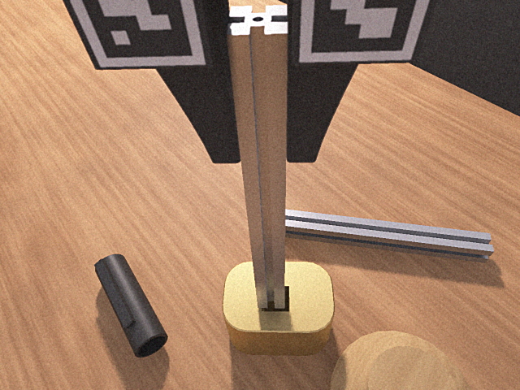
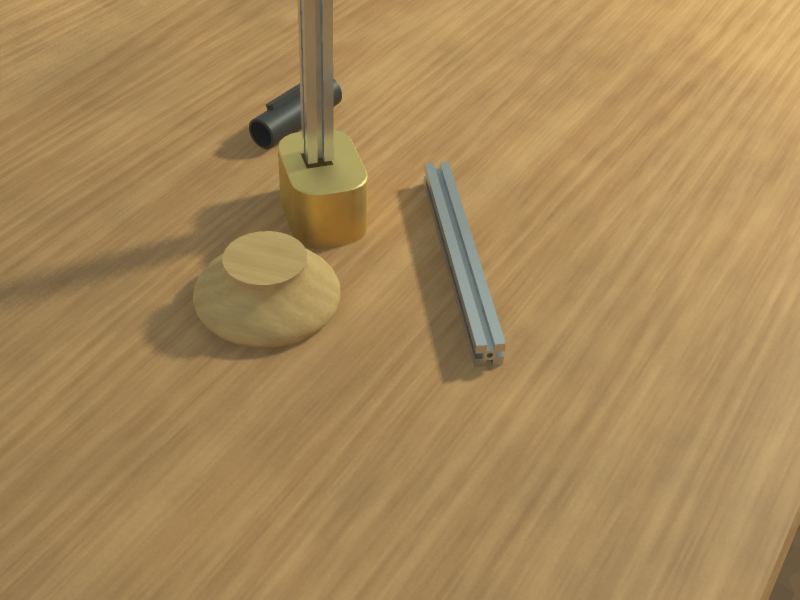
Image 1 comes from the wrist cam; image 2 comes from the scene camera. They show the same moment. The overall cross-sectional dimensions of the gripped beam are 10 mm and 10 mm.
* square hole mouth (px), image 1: (275, 298)
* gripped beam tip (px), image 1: (271, 295)
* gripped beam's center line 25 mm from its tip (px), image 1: (269, 261)
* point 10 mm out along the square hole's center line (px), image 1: (275, 286)
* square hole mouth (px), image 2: (316, 159)
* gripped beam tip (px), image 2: (317, 154)
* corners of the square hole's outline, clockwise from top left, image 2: (300, 153), (326, 149), (333, 164), (306, 168)
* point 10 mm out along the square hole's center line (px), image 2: (316, 136)
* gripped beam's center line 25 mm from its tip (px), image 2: (316, 97)
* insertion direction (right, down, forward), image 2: [-0.03, 0.74, 0.67]
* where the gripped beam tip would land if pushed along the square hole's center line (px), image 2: (317, 156)
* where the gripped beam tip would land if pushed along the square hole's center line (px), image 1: (271, 296)

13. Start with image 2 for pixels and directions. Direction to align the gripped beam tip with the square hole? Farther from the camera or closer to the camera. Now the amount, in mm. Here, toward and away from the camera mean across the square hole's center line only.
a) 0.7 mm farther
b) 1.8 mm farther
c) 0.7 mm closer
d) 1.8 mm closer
d

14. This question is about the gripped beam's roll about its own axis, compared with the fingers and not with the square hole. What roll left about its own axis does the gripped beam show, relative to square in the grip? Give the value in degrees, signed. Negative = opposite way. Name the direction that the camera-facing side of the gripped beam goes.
0.0

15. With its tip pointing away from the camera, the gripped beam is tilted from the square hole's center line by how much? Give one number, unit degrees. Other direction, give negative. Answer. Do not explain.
0.1

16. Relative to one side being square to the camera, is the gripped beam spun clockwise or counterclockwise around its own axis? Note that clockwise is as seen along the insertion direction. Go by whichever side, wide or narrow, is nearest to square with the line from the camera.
counterclockwise

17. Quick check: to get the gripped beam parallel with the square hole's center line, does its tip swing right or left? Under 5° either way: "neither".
neither
